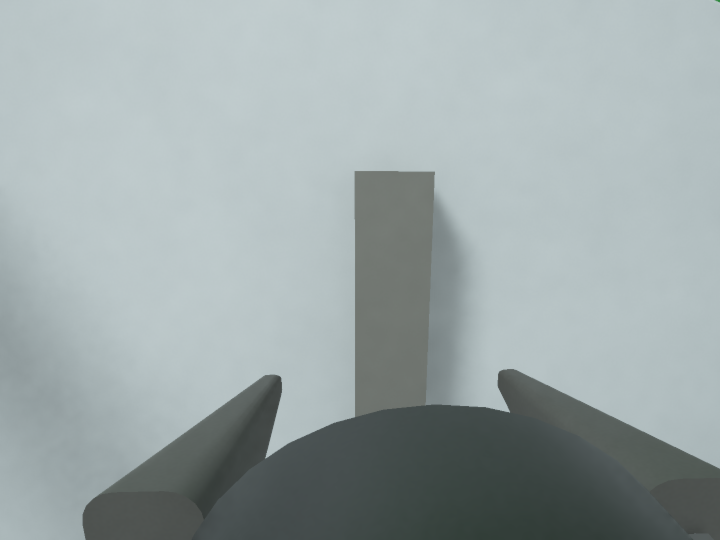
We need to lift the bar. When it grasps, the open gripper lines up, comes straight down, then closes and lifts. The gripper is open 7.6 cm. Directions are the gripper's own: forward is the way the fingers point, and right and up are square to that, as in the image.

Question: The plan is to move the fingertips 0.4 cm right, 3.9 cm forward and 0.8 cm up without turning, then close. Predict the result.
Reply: It's held firmly, and lifts cleanly.

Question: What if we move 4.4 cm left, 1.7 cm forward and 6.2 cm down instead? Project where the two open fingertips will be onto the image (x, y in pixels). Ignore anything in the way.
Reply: (193, 500) and (372, 496)

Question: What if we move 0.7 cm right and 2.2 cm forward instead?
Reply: (309, 358) and (498, 353)

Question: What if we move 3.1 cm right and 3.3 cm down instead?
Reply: (371, 465) and (577, 460)
